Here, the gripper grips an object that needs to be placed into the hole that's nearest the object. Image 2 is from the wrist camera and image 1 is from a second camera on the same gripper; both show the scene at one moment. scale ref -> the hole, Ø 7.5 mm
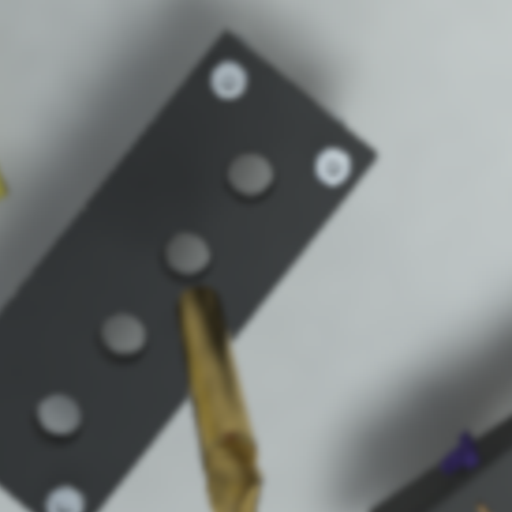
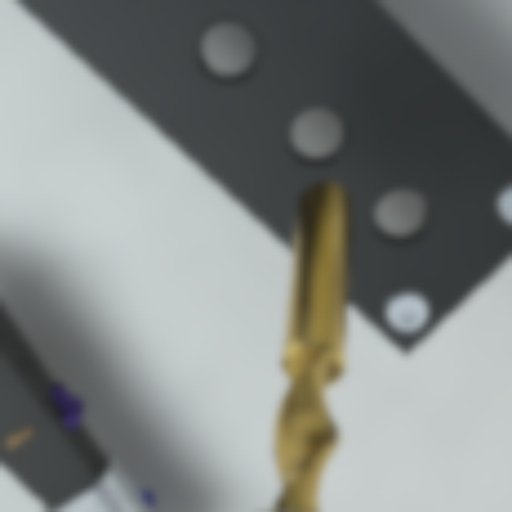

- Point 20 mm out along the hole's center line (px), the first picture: [169, 317]
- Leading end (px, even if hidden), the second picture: [325, 203]
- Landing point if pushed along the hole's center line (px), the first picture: [210, 252]
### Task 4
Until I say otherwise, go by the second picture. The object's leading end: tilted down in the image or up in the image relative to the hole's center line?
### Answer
Up
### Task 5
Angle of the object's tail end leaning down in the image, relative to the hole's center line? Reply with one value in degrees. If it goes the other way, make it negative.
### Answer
12
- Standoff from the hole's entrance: 18.2 mm
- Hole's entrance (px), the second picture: [317, 136]
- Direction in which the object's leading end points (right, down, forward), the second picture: [0.08, -0.61, 0.79]
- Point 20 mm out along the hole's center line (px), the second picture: [322, 175]
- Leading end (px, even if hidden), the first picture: [198, 305]
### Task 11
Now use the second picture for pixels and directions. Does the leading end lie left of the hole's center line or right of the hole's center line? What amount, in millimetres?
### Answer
Right, 0.6 mm
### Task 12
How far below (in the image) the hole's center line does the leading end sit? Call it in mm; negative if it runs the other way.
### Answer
4.1
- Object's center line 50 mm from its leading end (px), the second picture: [306, 450]
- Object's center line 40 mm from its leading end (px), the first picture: [235, 485]
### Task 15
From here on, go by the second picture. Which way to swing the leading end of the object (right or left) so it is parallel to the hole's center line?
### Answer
Left
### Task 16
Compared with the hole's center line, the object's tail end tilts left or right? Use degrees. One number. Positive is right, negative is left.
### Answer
-4
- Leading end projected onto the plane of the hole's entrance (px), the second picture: [321, 165]
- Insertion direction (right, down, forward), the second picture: [0.02, -0.43, 0.90]
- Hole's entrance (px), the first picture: [185, 258]
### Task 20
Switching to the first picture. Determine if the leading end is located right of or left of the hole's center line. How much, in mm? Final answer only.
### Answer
Right, 3.8 mm
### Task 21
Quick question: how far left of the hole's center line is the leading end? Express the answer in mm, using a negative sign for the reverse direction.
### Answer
-3.8
